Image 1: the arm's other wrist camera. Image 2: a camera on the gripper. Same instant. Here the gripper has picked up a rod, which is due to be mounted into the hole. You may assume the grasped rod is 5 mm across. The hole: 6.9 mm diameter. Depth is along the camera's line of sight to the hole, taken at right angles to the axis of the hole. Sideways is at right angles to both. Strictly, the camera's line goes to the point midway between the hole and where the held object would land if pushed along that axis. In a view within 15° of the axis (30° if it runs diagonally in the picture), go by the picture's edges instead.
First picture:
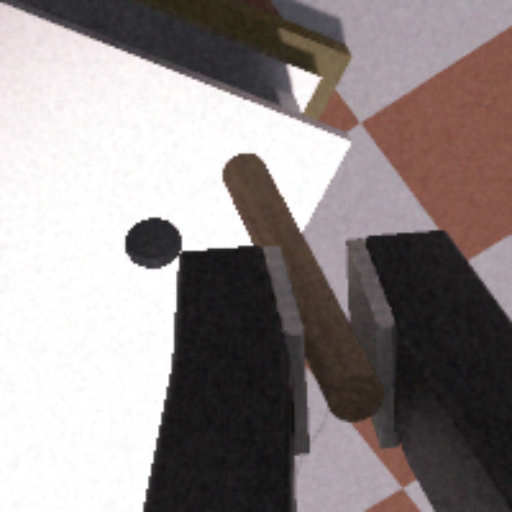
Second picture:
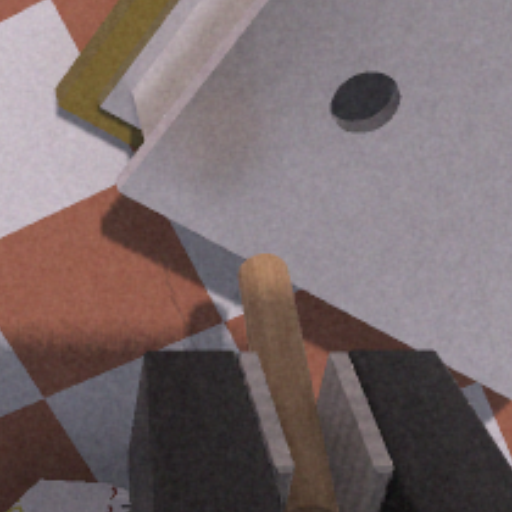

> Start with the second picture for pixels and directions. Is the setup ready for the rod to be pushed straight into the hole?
No. Tilt the rod's tail end 4° right and 5° away from the camera, pivoting on its tip. Shift the rod 15.4 mm right and 7.4 mm towards the camera. Then guide it straight in.
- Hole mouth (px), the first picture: [153, 243]
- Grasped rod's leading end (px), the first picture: [244, 172]
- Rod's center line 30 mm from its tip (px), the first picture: [323, 332]
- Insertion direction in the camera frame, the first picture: [-0.01, -0.33, 0.94]
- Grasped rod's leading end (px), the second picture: [263, 275]
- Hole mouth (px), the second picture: [365, 102]
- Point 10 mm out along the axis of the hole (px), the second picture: [389, 152]
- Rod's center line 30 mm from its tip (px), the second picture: [295, 455]
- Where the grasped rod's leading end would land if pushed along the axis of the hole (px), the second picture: [244, 217]
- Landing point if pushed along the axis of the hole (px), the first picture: [230, 129]

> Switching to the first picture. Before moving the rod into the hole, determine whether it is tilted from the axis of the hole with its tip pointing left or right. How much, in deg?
Left, 5°

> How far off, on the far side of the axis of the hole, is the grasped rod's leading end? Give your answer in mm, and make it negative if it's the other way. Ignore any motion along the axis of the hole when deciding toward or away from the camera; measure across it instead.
-12.2

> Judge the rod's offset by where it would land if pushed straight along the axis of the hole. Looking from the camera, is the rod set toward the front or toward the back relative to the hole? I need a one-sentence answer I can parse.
It is set toward the front.

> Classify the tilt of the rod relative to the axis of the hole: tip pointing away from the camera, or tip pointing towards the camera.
Towards
